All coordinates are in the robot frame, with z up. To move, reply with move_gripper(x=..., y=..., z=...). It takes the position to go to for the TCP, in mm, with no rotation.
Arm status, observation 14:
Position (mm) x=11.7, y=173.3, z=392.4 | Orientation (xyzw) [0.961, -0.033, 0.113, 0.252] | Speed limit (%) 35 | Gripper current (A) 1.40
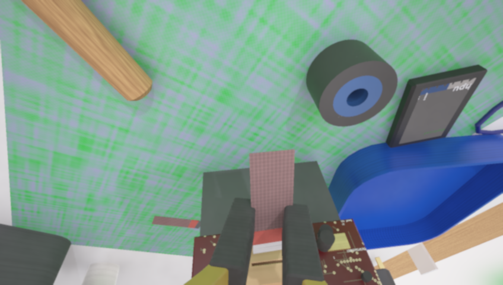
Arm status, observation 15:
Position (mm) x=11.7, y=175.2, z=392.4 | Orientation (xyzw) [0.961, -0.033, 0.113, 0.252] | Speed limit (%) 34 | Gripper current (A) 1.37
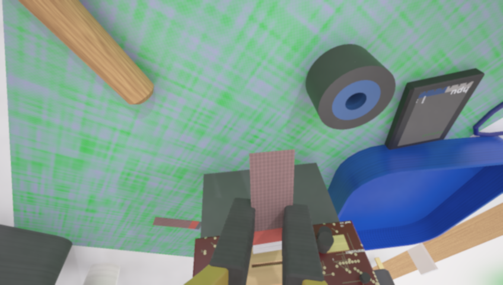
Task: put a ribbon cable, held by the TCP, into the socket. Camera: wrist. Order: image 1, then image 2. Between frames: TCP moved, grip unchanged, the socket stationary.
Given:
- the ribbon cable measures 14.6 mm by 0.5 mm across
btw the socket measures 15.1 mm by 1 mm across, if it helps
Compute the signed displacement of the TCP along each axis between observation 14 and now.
x=0.0, y=1.9, z=0.0
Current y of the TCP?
175.2
